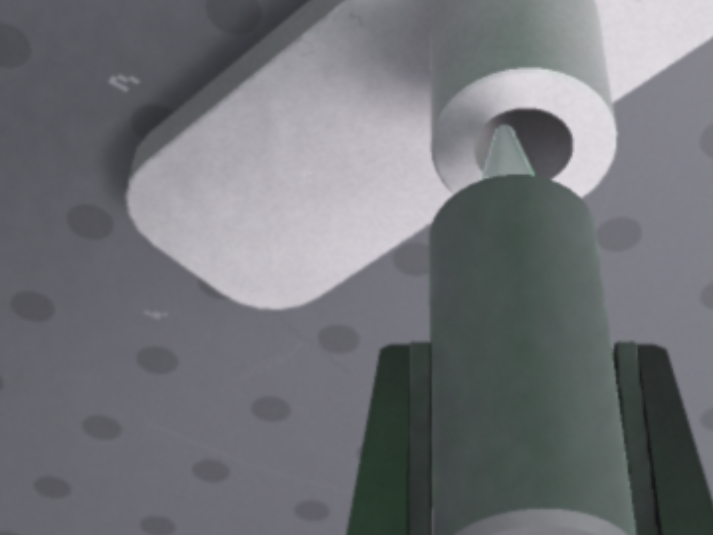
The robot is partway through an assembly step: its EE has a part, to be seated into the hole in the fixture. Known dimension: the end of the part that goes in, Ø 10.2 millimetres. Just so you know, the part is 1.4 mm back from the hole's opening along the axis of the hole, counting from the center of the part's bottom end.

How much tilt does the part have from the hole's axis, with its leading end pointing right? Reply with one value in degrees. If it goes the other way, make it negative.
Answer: 0
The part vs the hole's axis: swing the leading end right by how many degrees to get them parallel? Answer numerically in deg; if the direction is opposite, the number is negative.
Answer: 0
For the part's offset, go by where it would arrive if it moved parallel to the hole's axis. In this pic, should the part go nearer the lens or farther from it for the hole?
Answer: Farther
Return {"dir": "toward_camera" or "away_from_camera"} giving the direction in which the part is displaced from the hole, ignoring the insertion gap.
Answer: {"dir": "toward_camera"}
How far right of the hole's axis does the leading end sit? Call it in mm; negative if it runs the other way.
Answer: -2
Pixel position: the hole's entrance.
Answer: x=523, y=148
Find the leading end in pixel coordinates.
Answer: x=504, y=131
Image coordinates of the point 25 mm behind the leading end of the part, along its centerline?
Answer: x=515, y=284
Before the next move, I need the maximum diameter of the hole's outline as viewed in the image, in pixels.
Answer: 100
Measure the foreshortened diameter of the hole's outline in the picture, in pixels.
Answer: 79
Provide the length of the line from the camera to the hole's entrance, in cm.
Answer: 15.9 cm
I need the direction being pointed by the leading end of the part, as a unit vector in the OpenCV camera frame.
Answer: [-0.01, -0.78, 0.62]
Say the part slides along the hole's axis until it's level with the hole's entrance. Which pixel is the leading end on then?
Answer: x=503, y=124
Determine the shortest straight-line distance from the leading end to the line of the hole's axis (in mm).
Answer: 4
